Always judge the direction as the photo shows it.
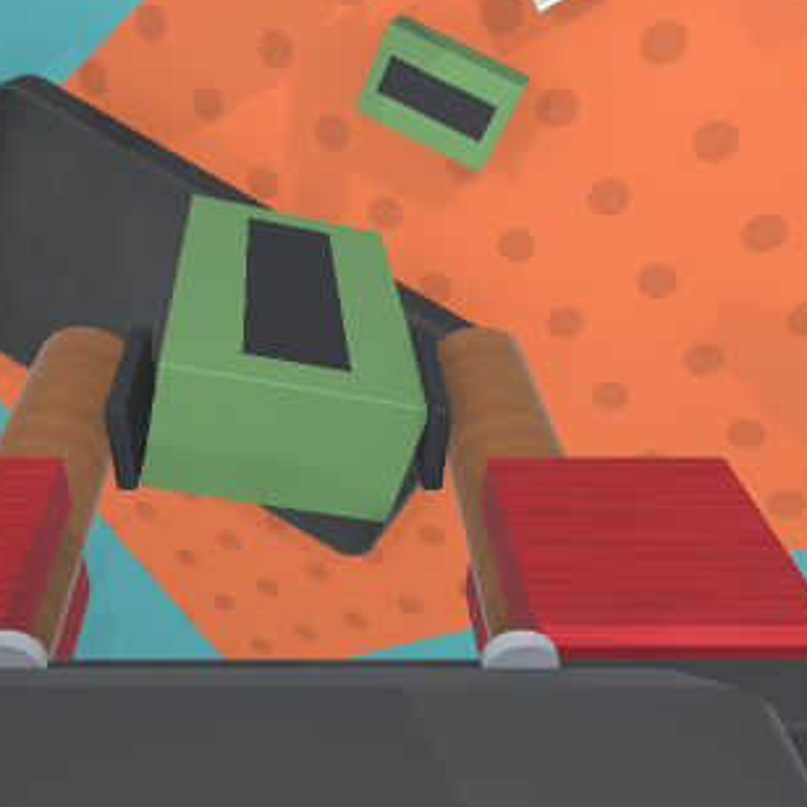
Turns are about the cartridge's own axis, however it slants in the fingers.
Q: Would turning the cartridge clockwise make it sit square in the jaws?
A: No
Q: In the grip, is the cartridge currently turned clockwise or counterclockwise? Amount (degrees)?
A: Clockwise, 13°
